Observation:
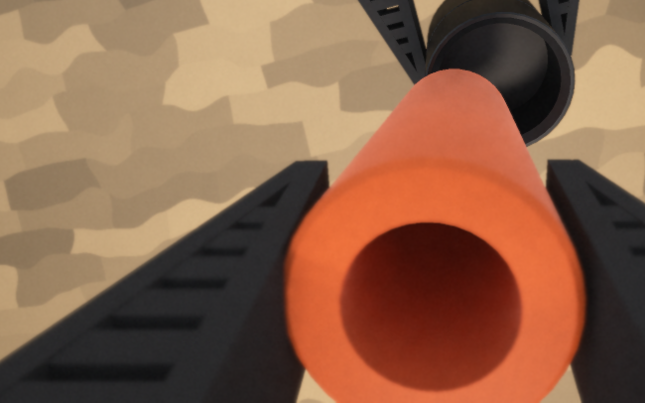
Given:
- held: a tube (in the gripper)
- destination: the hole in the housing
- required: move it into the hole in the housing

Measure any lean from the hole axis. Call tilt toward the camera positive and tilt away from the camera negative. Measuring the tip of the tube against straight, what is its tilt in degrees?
-14°
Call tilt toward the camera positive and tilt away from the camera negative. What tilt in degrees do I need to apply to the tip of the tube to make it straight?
+14°
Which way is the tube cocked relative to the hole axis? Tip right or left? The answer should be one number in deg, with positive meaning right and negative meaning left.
1
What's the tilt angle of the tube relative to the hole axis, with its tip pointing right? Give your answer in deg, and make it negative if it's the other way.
1
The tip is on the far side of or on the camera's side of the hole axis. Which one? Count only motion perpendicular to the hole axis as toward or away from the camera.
far side
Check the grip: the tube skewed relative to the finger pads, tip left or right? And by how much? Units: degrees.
3° right
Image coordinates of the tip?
(453, 124)
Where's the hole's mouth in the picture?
(499, 86)
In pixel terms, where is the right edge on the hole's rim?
(562, 74)
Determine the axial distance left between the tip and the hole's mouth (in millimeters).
5.1
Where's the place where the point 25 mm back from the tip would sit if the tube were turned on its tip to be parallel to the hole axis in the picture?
(457, 173)
